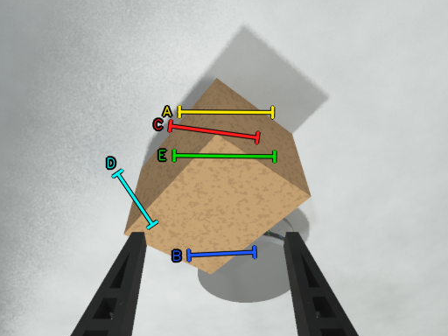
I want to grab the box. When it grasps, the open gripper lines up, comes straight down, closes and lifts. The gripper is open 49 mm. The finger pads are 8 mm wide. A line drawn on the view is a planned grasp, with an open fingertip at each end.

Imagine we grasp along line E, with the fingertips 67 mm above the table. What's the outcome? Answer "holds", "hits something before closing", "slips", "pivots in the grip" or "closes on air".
closes on air
